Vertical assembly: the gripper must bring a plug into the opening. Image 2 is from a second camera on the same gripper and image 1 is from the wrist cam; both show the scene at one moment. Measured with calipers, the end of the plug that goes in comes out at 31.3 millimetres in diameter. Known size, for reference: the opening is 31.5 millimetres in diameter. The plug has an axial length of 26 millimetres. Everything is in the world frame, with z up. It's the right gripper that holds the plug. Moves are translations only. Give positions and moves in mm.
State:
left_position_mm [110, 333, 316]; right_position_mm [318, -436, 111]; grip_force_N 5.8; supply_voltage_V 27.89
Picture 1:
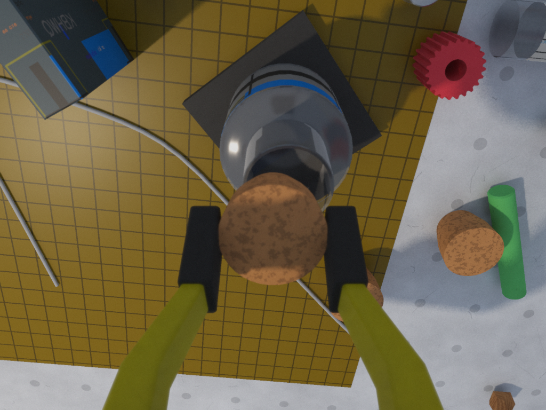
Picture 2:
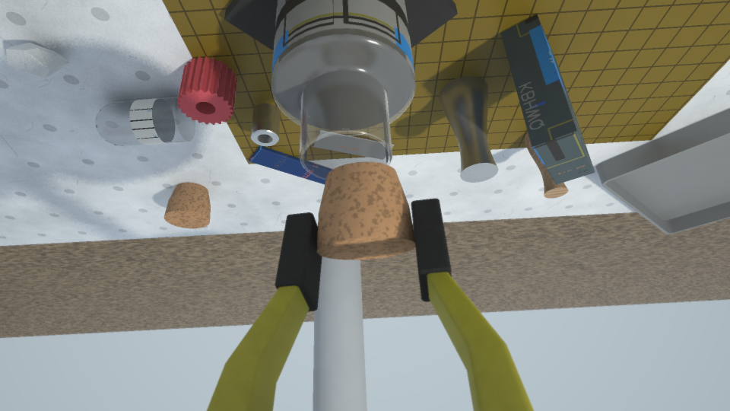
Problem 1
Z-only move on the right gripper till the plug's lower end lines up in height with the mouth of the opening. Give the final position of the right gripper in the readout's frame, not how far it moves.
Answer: [318, -436, 102]

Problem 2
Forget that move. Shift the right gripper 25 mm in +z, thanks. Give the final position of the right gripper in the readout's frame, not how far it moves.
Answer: [318, -436, 136]
